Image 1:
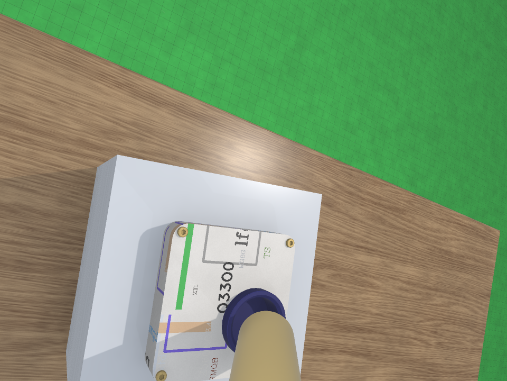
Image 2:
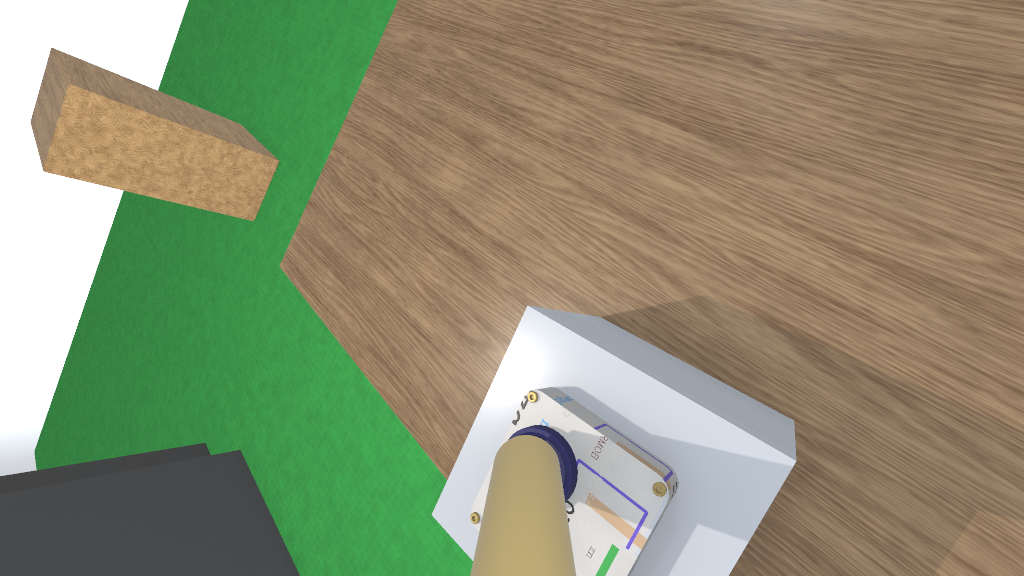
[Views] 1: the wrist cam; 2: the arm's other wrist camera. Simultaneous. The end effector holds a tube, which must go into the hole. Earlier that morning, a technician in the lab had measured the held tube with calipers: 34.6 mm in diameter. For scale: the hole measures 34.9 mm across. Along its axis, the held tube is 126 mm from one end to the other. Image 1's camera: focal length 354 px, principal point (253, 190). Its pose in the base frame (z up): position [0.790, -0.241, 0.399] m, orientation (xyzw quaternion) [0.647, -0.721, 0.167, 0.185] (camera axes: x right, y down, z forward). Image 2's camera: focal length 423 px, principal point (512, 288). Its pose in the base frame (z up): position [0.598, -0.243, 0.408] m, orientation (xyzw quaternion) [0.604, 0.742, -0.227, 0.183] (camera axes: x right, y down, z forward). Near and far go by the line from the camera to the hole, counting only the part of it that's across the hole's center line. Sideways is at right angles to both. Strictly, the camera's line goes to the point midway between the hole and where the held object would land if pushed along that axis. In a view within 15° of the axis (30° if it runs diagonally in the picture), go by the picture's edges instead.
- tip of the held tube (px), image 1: (266, 338)
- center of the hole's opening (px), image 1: (257, 325)
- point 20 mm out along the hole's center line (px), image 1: (274, 336)
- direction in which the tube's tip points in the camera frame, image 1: [0.05, -0.02, 1.00]
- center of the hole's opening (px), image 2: (534, 469)
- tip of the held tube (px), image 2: (526, 468)
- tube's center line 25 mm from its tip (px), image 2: (525, 492)
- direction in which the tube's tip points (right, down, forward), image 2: [0.05, -0.02, 1.00]
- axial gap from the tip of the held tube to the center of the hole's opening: 12 mm
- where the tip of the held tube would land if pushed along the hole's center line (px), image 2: (537, 462)
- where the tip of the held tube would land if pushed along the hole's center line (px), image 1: (256, 331)
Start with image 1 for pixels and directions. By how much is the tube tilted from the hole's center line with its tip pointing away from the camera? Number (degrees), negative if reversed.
25
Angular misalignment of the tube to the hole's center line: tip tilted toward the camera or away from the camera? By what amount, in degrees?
25° away
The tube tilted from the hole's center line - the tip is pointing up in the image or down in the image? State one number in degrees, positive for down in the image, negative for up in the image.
-20
